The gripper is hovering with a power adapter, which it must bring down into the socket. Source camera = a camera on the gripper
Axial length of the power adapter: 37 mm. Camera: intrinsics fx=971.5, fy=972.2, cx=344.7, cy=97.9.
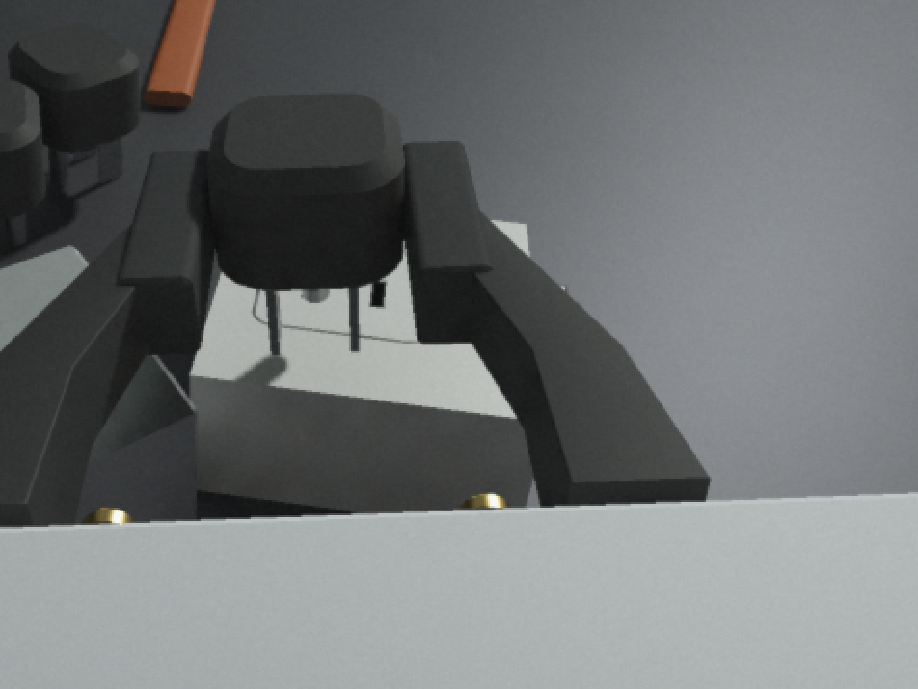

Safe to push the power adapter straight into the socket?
No. Tilt the power adapter's upper end 6.6 degrees right, pivoting on its tip. Roll it 6.4 degrees clockwise, as seen from its upper end. Move the power adapter 4.6 mm right and 23.0 mm to the far side. Then guide it straight in.
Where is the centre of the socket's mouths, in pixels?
(346, 271)
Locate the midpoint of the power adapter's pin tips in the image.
(315, 319)
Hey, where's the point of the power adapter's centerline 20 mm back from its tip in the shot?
(310, 223)
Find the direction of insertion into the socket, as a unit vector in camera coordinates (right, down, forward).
[-0.09, 0.86, 0.50]
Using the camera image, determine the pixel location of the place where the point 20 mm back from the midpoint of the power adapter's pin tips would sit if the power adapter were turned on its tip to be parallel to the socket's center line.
(325, 224)
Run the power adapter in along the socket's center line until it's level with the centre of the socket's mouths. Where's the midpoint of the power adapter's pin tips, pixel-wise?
(312, 356)
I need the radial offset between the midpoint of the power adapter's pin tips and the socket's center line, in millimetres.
23.5 mm
